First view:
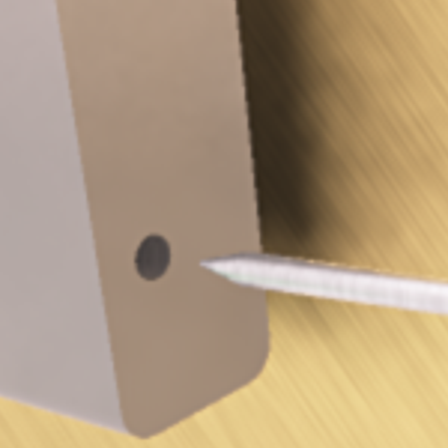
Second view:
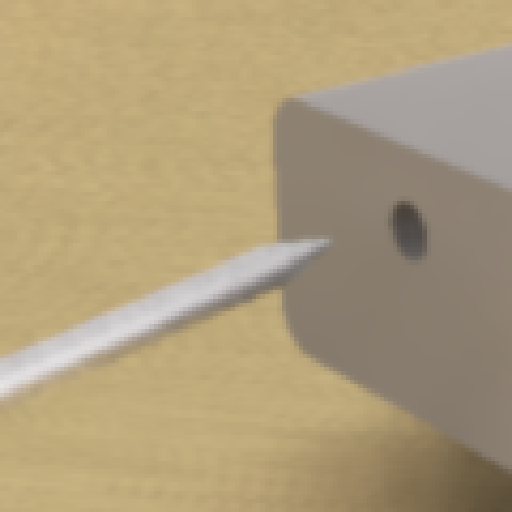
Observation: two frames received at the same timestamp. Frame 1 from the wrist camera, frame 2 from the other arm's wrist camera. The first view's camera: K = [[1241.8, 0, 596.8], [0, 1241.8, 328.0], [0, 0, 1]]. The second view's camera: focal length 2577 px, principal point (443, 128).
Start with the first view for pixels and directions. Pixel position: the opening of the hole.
(153, 257)
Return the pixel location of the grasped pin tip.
(201, 262)
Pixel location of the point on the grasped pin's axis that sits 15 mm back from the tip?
(321, 279)
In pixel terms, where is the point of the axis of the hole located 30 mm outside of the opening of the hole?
(367, 303)
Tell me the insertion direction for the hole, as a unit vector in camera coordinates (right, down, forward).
[-0.89, -0.18, 0.42]
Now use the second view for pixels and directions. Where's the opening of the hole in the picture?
(409, 231)
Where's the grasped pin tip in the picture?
(329, 242)
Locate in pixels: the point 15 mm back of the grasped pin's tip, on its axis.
(176, 308)
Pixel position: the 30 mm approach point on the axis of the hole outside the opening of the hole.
(102, 319)
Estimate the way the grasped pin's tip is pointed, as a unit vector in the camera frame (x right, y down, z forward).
[0.79, -0.34, 0.51]
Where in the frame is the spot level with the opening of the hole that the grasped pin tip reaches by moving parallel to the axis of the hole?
(418, 216)
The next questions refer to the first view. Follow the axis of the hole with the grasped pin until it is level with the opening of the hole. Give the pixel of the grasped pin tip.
(139, 249)
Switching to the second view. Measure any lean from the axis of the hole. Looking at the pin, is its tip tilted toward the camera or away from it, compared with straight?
toward
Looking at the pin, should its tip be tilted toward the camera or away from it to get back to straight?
away
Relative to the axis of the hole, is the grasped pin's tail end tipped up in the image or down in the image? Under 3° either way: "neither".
Down
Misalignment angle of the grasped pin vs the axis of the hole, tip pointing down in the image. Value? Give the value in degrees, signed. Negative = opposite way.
-7
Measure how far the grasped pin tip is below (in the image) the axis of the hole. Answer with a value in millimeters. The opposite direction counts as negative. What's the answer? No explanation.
-1.0
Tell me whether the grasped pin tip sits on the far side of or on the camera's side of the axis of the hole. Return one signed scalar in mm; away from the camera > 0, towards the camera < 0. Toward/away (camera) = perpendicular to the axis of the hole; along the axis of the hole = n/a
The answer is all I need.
-2.2
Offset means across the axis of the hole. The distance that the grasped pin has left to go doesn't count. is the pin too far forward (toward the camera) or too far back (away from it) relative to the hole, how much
too far forward, 2.2 mm
